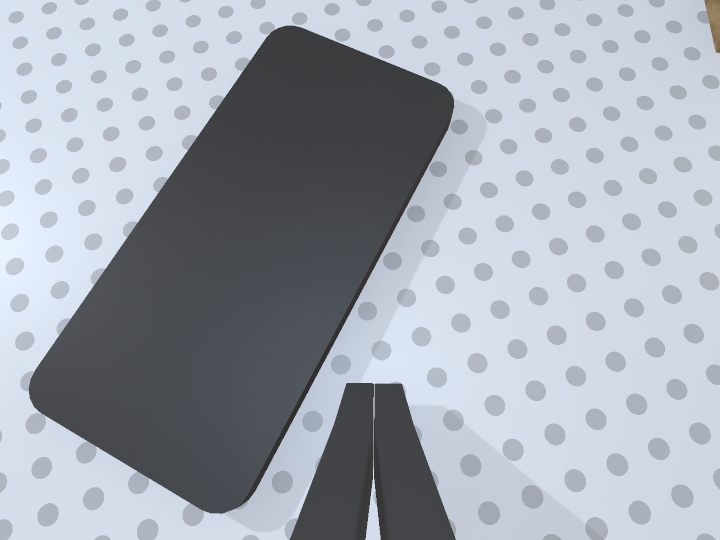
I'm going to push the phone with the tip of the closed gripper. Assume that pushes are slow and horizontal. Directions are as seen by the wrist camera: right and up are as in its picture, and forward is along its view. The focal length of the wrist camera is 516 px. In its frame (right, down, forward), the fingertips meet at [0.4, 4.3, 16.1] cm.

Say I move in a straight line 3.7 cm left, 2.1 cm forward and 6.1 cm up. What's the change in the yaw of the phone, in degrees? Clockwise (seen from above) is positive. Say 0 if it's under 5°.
0

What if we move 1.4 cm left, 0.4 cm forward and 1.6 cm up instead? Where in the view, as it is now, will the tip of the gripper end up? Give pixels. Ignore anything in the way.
[331, 353]
